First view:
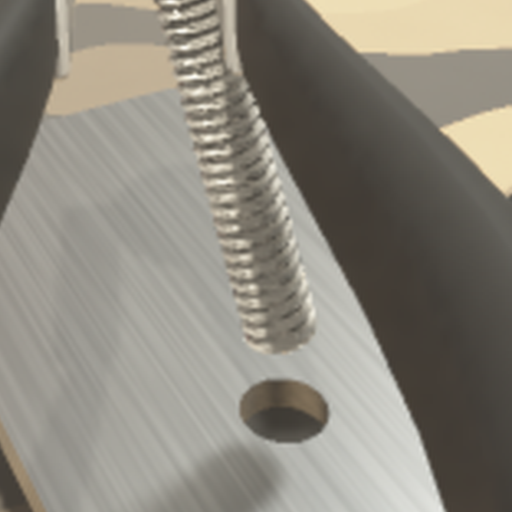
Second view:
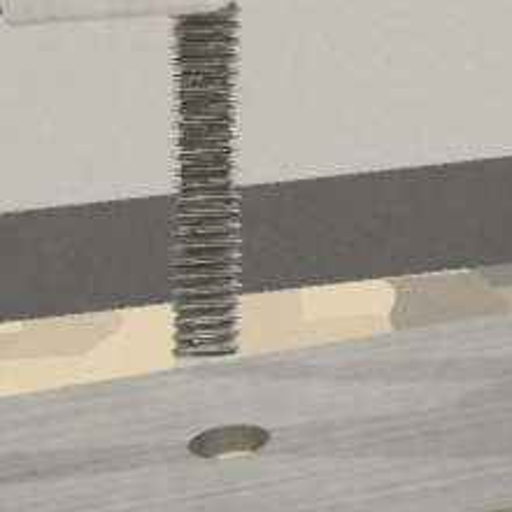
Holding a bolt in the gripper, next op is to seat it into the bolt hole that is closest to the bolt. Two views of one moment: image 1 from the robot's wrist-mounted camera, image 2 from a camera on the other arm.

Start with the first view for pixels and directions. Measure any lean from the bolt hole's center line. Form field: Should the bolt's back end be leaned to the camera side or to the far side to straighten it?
The back end should be leaned 3° to the camera side.
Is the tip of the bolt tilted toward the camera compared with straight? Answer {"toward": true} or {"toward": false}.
{"toward": true}
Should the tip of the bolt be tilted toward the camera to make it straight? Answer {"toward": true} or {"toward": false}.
{"toward": false}
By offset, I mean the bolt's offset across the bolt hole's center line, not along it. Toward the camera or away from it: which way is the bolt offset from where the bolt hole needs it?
Toward
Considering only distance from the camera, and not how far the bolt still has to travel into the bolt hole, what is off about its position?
It is too close to the camera
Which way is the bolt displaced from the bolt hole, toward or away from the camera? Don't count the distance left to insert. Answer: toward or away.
toward
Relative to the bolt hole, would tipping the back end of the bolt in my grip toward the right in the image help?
Yes
